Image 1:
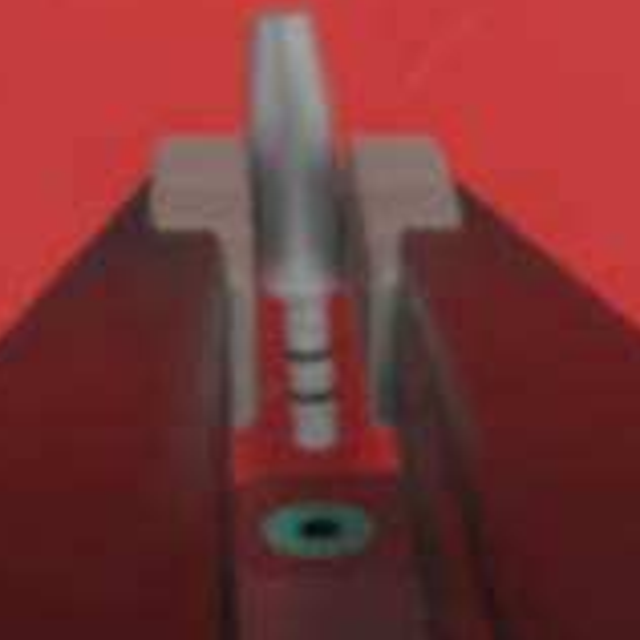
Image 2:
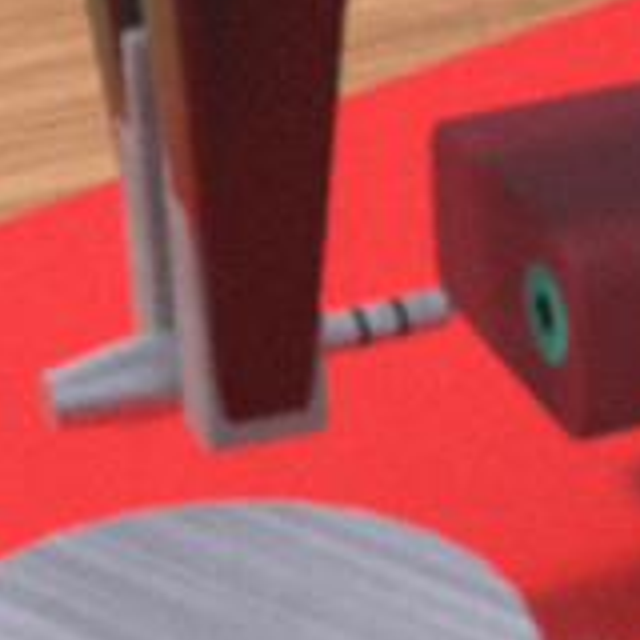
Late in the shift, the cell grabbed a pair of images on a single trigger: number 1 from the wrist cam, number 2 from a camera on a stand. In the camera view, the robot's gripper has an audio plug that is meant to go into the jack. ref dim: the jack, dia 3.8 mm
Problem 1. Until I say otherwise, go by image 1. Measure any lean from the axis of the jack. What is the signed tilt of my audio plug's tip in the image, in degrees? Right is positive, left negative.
3°

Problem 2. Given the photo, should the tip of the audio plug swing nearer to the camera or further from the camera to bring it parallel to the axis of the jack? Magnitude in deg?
0°

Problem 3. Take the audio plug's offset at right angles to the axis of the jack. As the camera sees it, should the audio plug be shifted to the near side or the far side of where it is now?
the far side

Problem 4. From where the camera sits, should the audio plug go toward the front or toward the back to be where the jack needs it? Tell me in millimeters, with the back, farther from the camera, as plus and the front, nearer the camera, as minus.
+2.7 mm
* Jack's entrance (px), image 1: (319, 529)
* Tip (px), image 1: (317, 444)
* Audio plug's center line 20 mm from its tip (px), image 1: (297, 205)
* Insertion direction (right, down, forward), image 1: [0.05, 0.94, 0.33]
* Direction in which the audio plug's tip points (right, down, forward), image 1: [0.09, 0.94, 0.33]
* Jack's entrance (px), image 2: (545, 313)
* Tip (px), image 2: (446, 306)
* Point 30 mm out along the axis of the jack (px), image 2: (211, 387)
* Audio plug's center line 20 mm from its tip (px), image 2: (224, 360)
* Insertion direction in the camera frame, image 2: [0.90, -0.22, 0.38]
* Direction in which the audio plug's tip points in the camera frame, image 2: [0.88, -0.24, 0.42]
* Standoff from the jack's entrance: 9.0 mm
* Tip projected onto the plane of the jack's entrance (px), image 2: (544, 285)
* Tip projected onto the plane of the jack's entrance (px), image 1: (320, 545)
